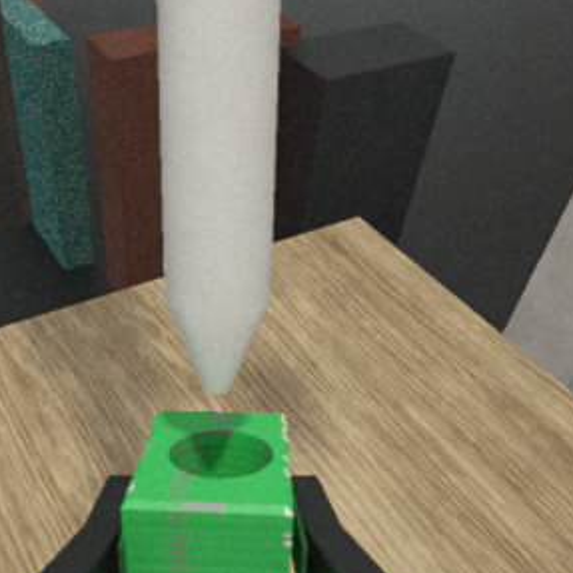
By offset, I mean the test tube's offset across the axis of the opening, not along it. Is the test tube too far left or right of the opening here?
left
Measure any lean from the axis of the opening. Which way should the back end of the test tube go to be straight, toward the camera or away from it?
Toward the camera, by 3°.
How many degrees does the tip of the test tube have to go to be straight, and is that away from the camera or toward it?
3°, away from the camera
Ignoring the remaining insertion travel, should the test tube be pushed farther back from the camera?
Yes.
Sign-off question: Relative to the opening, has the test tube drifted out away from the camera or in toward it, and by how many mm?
In toward the camera, 2.0 mm
